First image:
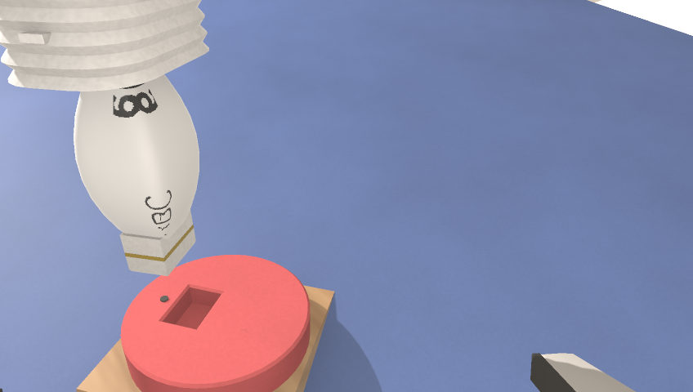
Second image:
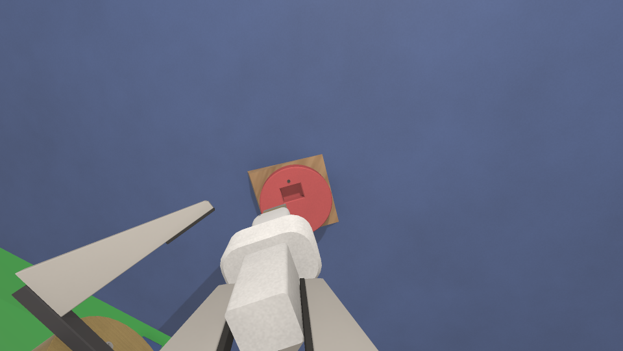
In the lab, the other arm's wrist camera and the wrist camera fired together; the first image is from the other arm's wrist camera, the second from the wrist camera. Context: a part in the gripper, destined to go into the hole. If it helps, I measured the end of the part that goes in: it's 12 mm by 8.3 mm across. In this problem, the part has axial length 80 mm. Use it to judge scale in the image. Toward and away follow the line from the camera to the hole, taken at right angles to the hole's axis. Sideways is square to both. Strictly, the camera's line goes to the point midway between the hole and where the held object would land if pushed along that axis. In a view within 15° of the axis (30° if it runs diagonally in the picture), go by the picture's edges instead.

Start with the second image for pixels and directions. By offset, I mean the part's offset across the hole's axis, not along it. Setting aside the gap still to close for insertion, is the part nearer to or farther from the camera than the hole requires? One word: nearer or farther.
farther
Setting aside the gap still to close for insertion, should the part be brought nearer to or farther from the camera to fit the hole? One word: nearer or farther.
nearer
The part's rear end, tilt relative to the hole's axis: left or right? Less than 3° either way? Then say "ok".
ok
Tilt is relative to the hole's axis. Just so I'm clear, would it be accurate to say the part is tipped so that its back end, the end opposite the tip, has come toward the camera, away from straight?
Yes
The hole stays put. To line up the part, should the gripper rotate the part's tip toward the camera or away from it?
Rotate the tip 2° toward the camera.
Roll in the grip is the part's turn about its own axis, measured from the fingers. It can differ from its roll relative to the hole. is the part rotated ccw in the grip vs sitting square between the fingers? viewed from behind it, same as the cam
yes
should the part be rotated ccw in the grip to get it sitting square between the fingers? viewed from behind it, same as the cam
no
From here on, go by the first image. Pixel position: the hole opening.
[192, 305]
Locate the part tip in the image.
[164, 256]
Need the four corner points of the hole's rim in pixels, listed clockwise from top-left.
[189, 285], [221, 292], [196, 327], [161, 319]
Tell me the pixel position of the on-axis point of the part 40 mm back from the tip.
[121, 65]
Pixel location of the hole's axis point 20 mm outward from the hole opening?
[182, 240]
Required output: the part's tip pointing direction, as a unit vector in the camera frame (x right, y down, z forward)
[-0.01, 0.87, 0.49]
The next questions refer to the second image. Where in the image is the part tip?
[277, 213]
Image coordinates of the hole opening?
[292, 193]
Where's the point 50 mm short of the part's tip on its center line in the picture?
[272, 261]
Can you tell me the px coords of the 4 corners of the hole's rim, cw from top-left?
[279, 189], [300, 183], [304, 197], [284, 202]
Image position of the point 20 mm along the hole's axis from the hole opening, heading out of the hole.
[293, 203]
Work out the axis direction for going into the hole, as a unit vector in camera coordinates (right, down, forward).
[-0.09, -0.23, 0.97]
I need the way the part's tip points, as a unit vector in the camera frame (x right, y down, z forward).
[-0.08, -0.20, 0.98]
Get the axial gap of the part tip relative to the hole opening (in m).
0.0231 m
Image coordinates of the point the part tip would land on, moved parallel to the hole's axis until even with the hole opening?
[277, 200]
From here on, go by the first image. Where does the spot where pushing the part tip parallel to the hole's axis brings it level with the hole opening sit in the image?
[179, 335]
